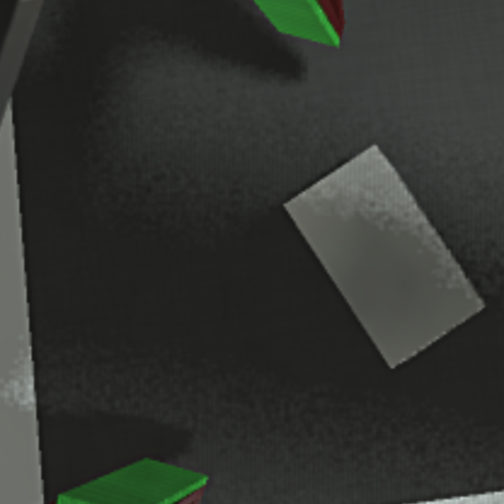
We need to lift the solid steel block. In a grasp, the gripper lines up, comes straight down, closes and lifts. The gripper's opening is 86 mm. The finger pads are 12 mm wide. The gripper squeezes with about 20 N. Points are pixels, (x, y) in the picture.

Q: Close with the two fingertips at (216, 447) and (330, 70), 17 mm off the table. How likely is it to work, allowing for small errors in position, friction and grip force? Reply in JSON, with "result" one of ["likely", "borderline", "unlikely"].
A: {"result": "unlikely"}
